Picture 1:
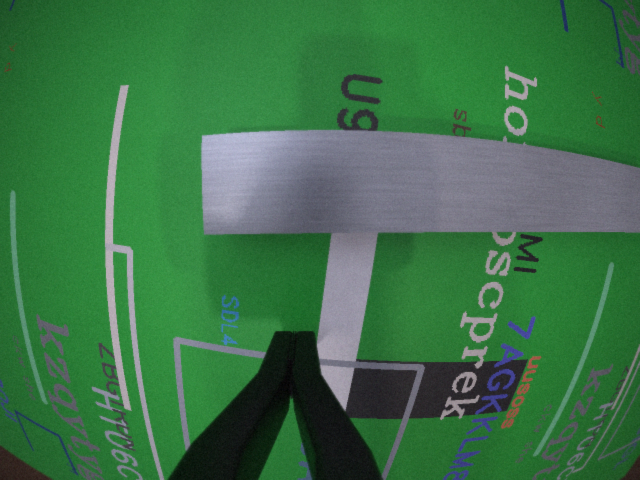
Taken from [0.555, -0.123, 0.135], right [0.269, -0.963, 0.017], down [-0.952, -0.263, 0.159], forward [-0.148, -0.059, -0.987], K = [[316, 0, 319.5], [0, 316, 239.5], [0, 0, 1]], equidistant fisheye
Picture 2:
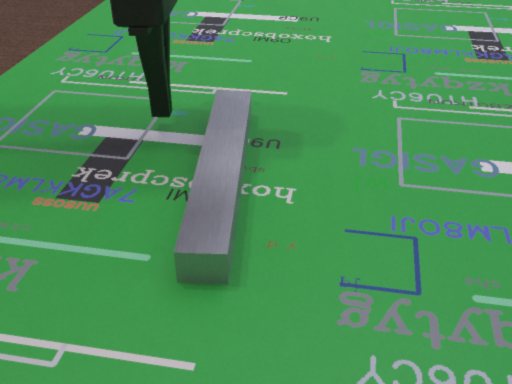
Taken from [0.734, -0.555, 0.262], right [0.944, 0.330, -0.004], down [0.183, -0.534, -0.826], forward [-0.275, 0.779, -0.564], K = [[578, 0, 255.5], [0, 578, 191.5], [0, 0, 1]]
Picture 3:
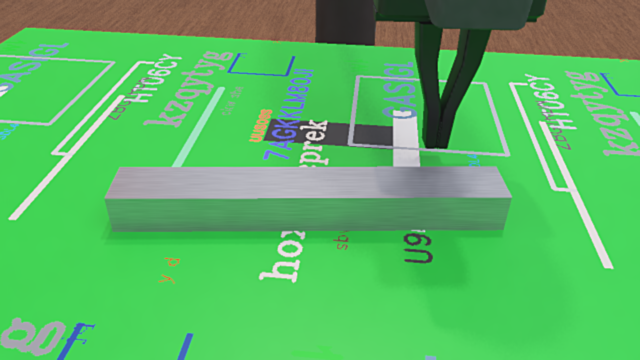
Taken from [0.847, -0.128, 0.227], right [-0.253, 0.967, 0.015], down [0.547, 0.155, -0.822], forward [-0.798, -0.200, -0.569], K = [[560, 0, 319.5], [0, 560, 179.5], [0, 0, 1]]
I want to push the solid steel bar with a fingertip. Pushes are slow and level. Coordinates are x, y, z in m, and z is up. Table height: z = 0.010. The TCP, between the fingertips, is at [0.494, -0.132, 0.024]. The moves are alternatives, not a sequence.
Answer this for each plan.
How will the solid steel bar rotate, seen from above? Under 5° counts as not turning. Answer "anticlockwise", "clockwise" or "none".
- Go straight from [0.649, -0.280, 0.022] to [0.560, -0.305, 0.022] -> clockwise
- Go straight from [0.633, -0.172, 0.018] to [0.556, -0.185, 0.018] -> anticlockwise
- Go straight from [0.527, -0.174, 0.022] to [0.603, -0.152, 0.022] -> clockwise
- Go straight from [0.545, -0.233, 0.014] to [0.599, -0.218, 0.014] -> anticlockwise
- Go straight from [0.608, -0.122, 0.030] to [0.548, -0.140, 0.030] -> anticlockwise
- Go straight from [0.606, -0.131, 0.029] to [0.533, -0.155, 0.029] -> anticlockwise
